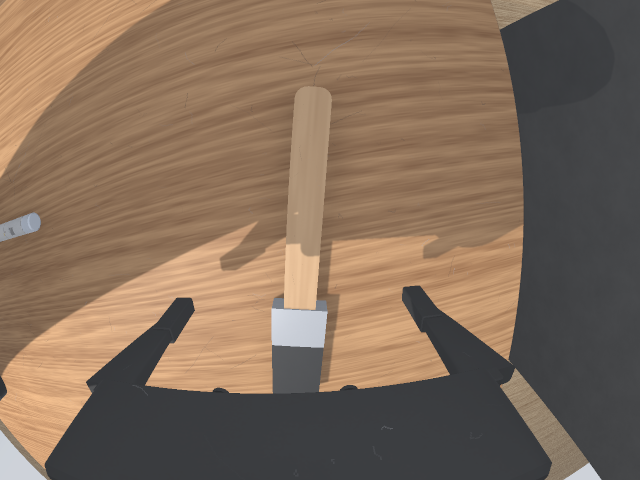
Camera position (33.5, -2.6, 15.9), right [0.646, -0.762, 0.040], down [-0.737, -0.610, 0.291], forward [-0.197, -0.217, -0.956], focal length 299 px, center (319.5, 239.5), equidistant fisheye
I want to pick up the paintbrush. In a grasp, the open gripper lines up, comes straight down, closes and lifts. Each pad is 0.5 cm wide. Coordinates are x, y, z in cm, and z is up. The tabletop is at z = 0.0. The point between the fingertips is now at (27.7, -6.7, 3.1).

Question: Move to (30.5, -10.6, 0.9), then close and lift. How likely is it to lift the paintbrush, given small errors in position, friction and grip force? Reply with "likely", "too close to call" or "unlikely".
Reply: unlikely

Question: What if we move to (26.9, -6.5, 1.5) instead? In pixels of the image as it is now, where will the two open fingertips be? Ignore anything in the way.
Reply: (194, 298) and (382, 289)

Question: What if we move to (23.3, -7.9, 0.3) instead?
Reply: (192, 337) and (353, 333)

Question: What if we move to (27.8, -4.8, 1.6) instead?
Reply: (177, 269) and (372, 260)

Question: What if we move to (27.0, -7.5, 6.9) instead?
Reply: (175, 367) and (429, 356)

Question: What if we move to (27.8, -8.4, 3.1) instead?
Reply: (221, 321) and (424, 308)

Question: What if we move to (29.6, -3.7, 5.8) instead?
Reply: (137, 260) and (406, 245)
